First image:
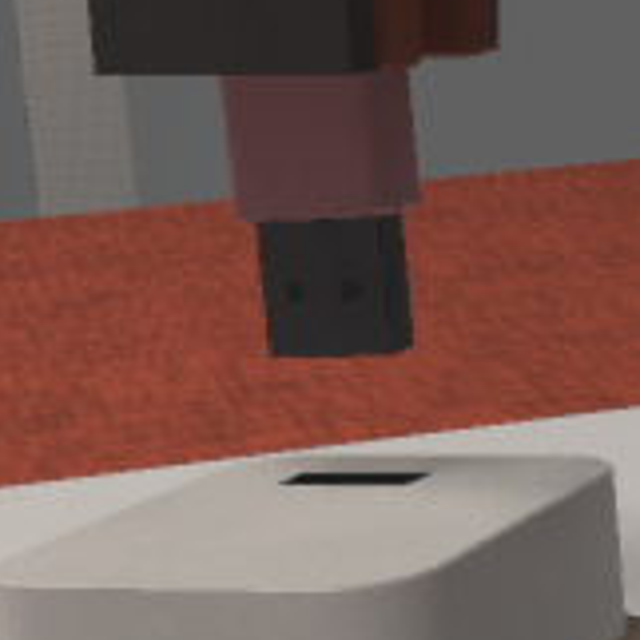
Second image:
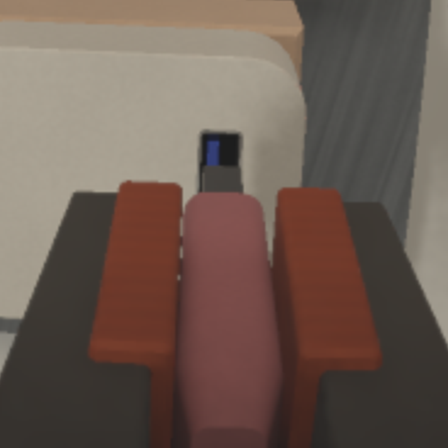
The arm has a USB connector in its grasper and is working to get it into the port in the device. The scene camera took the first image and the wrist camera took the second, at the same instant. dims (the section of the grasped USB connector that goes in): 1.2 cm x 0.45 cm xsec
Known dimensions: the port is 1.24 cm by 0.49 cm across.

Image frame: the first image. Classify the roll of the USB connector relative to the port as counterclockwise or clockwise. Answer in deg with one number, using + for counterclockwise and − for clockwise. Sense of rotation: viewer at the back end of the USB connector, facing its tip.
0

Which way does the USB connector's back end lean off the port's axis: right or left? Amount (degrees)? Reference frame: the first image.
0 degrees

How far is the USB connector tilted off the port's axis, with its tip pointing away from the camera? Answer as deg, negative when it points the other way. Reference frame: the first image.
0

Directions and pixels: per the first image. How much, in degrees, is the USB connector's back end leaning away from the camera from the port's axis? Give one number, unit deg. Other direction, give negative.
0

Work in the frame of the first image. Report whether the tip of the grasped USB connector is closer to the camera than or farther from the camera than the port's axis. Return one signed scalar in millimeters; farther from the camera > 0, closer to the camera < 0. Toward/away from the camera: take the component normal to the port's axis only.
0.0
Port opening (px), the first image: (355,478)
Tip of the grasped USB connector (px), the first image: (342,353)
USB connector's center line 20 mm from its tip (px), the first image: (318,119)
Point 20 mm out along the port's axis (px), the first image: (332,249)
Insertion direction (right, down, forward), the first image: [0.08, 0.98, 0.18]
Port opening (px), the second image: (218,178)
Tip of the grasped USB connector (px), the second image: (219,212)
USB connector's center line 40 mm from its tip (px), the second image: (224,399)
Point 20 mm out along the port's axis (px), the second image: (220,245)
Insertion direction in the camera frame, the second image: [0.03, -0.25, 0.97]
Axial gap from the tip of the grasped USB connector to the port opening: 11.0 mm
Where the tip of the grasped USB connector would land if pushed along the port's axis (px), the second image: (218,178)
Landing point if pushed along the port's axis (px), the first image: (354,478)

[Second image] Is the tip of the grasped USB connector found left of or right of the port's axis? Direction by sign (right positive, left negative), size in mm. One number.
0.0
